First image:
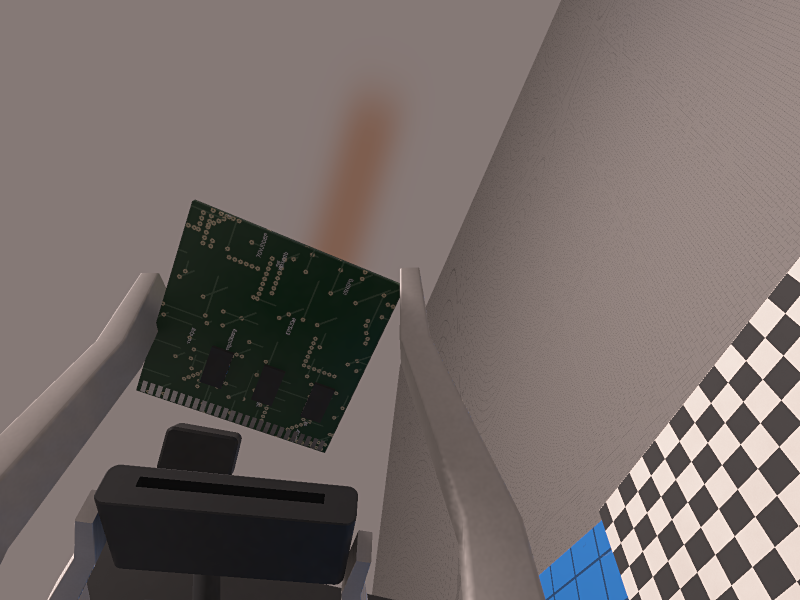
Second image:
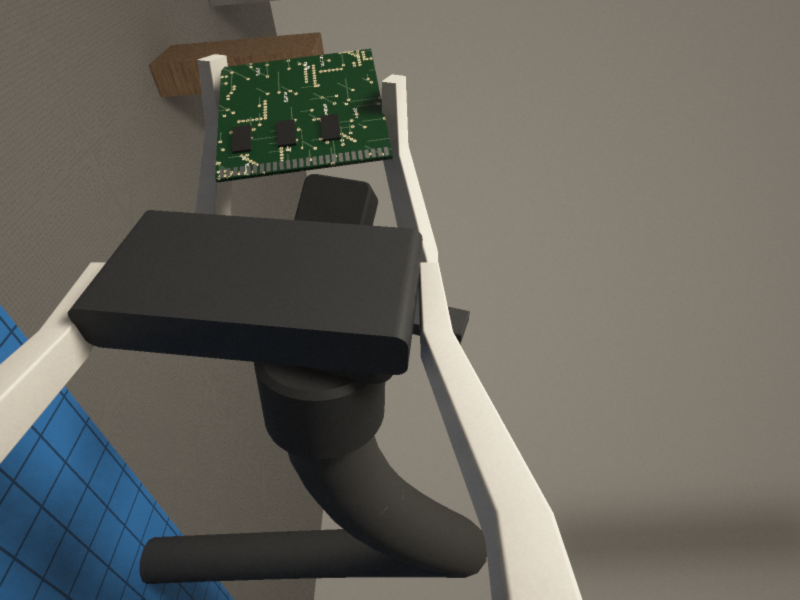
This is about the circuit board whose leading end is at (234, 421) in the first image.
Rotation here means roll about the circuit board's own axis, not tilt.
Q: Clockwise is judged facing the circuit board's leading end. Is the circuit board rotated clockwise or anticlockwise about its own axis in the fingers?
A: clockwise

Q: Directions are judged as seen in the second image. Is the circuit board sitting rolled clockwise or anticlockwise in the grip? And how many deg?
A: 3 degrees clockwise

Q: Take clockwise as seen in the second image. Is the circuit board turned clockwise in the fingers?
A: yes
